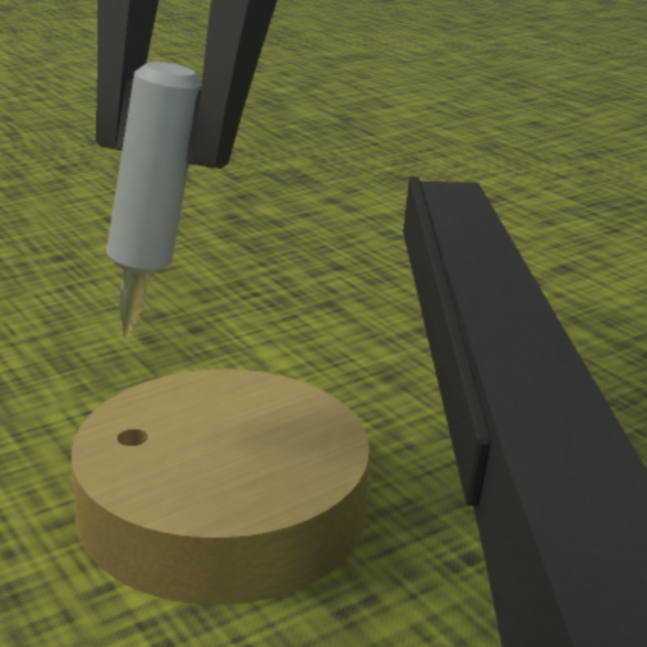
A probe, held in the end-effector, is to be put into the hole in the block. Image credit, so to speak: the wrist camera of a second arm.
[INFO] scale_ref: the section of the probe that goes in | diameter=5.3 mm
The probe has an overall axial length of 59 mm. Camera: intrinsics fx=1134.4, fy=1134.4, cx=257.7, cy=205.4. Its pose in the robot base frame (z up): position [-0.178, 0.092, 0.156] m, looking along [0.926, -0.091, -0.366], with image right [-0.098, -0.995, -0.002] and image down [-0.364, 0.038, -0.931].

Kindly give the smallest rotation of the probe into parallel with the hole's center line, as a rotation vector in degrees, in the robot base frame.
[-11, -2, 0]
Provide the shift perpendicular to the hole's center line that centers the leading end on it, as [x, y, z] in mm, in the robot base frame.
[0.6, -0.4, 0.0]
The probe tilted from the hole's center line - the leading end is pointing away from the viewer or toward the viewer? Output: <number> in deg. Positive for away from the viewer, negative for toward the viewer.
-1
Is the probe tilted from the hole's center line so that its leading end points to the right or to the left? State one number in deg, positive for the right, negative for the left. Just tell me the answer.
-11
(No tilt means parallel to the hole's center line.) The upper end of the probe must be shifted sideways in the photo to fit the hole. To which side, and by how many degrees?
Left, 11°
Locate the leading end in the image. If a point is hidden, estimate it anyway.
(125, 337)
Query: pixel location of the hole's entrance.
(132, 437)
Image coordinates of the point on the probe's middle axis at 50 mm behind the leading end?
(163, 112)
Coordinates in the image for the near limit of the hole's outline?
(133, 446)
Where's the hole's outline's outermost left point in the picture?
(116, 438)
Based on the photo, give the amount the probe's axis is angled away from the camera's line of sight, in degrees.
64 degrees
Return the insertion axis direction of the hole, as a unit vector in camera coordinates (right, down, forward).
[0.00, 0.93, 0.37]
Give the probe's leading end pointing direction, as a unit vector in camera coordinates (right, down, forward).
[-0.19, 0.93, 0.31]
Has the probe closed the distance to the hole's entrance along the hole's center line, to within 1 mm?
no
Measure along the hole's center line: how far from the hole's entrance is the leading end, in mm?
25.2 mm
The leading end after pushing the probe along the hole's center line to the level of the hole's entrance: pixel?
(130, 439)
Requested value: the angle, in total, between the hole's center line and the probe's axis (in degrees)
11 degrees
